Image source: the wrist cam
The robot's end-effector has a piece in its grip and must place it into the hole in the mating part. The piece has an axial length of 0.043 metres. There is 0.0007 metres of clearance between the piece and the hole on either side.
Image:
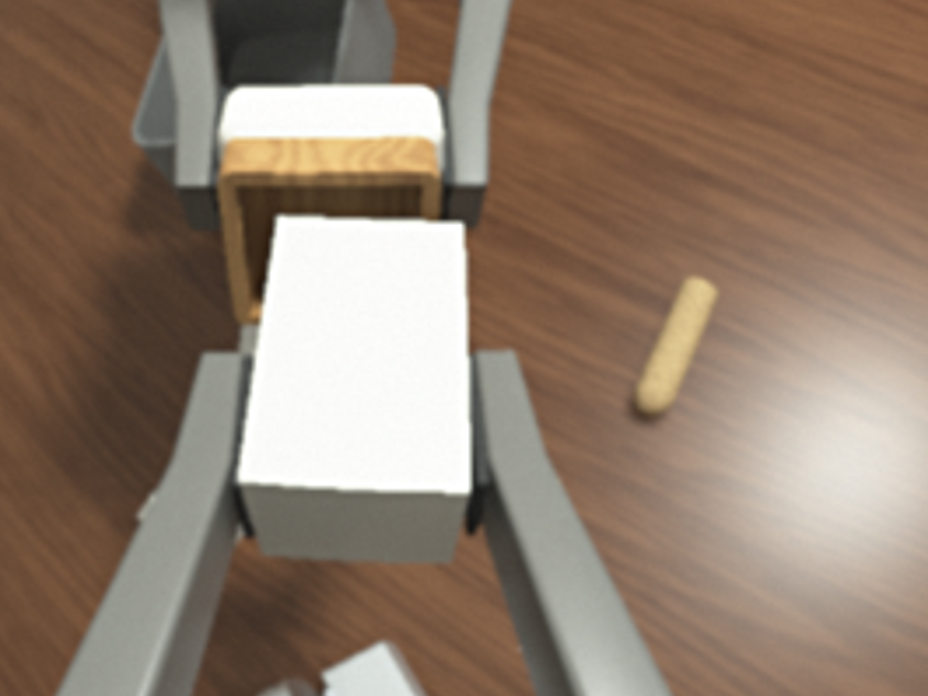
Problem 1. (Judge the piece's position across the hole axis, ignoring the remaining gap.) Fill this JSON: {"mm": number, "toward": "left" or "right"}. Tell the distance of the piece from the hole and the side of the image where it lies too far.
{"mm": 6, "toward": "right"}
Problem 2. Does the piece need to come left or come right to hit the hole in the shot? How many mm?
Left, 6 mm
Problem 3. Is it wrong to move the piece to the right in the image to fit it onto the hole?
Yes
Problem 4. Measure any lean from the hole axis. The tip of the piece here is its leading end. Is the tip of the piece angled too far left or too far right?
Too far right
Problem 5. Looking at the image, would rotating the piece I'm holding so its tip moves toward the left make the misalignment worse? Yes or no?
No
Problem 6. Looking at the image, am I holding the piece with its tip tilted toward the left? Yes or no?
No
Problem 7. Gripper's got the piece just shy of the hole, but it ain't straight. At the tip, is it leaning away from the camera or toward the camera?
Toward
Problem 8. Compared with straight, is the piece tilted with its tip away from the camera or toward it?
It's tilted with its tip toward the camera.
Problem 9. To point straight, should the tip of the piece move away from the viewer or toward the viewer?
away
